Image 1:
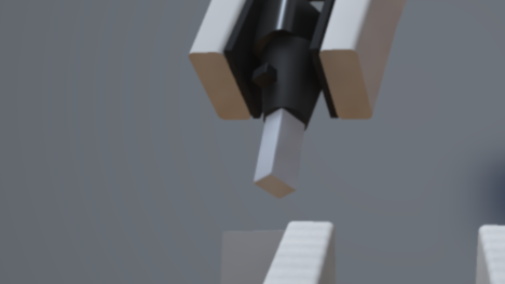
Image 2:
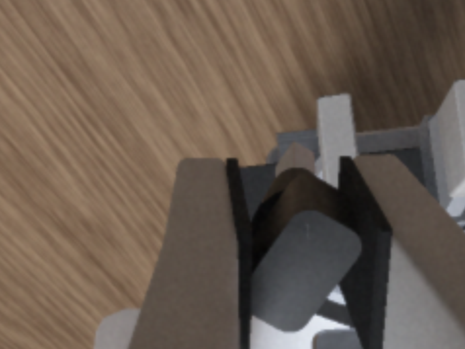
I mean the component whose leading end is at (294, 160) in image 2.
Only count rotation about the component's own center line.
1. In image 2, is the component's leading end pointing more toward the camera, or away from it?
Away
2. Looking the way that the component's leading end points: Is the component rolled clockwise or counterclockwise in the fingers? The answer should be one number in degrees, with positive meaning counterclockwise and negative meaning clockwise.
-30
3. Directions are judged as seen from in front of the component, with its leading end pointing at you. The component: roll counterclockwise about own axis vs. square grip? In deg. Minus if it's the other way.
30
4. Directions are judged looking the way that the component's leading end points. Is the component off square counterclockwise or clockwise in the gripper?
Clockwise
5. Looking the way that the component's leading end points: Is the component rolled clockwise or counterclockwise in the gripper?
Clockwise
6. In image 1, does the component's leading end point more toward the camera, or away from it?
Toward
